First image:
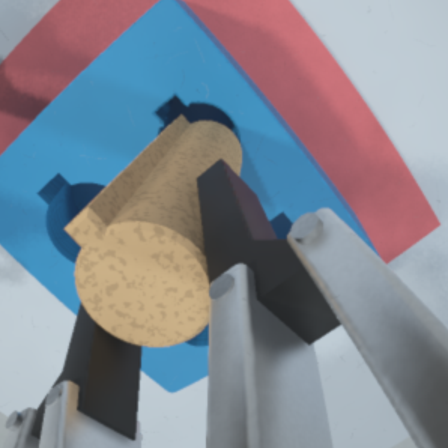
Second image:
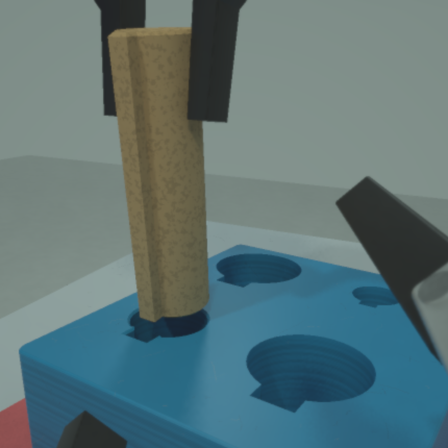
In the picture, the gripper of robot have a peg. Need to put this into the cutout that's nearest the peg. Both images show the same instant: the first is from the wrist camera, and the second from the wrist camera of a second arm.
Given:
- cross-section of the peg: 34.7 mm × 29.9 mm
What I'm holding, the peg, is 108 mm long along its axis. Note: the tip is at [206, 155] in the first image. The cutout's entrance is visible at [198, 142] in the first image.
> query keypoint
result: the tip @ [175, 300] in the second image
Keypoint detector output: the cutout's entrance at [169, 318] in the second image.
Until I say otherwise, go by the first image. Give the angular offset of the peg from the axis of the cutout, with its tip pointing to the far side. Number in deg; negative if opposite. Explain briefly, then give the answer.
If it were straight, the peg would be seen about 19° from end-on
It's seen about 16° from end-on
Its tail end leans 19 - 16 = 3° to the near side, so its tip points to the far side
=> 3

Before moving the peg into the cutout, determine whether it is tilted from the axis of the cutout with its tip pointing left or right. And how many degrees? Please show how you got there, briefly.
Tip at [206, 155]
50 mm back along its center line: [188, 195]
If it were straight, that would be at [203, 206]
The difference has a component of 16.6 px left
At about 3.17 px/mm, that's 16.6 / 3.17 = 5.2 mm
Its tail end leans asin(5.2 / 50) = 6° that way, so its tip points right
=> 6 deg right

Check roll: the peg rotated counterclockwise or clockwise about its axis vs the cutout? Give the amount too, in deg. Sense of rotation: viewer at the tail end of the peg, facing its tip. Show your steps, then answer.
Across its tip, its midline runs from [181, 126] to [231, 183]
Matched to the cutout, that would run from [181, 125] to [230, 184]
So it's rolled about 2° counterclockwise
=> 2 deg counterclockwise

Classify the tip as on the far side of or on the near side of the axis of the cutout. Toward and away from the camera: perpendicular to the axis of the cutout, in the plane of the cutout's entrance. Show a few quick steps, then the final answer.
The first image: tip at [206, 155], cutout at [198, 142]
The second image: tip at [175, 300], cutout at [169, 318]
Let g be the gap along the axis, d the offset away from the first image's camera, and s the offset to the right in the first image
s ≈ 3.8 mm
In the first image it looks 5.1 mm out along the axis: 0.3 g + 0.95 d - 0.03 s = 5.1
In the second image it looks 7.6 mm out along the axis: 0.9 g + 0.05 d + 0.43 s = 7.6
Solving: g = 6.4 mm, d = 3.5 mm
=> far side
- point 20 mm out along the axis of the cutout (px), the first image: [197, 157]
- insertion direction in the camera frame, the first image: [0.09, -0.39, 0.92]
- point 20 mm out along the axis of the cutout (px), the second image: [168, 275]
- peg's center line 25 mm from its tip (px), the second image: [171, 249]
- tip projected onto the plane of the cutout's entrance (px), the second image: [175, 314]
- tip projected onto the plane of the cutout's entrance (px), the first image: [206, 150]

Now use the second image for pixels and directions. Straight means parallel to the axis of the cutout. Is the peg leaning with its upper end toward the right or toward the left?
Its upper end is leaning toward the left.

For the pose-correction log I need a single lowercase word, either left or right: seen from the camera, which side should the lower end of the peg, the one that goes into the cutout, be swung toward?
left

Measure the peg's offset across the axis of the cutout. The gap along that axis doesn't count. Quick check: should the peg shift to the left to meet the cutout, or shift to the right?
It should shift to the left.

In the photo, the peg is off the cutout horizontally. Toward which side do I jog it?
The left side
